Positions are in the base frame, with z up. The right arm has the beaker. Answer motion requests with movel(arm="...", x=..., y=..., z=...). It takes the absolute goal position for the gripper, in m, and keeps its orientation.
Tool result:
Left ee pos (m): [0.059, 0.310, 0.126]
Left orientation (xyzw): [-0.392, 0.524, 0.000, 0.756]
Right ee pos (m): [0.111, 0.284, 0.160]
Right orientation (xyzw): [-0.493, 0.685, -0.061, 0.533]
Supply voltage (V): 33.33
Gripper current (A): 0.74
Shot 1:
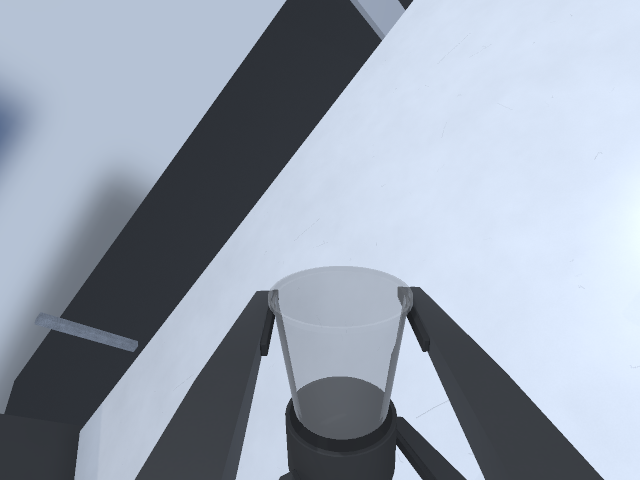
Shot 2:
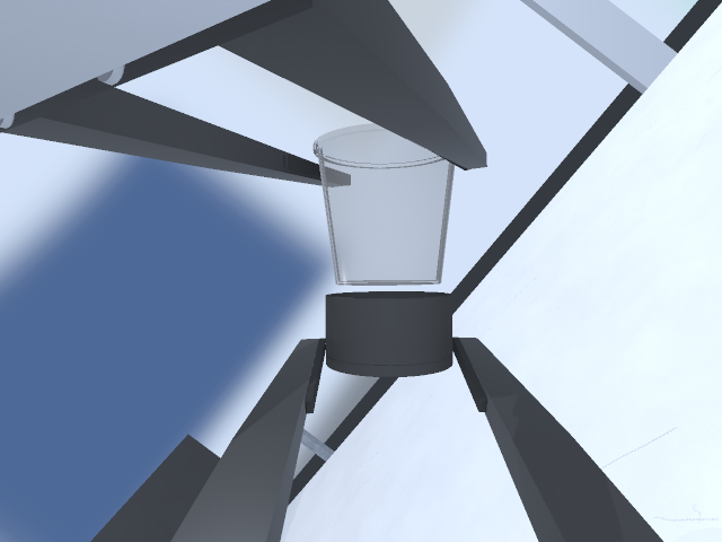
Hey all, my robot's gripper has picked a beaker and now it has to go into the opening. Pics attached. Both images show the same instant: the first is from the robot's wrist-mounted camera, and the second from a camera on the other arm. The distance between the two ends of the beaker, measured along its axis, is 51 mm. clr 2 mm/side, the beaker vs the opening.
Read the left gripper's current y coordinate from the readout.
0.310
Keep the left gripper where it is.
movel(arm="left", x=0.059, y=0.310, z=0.126)
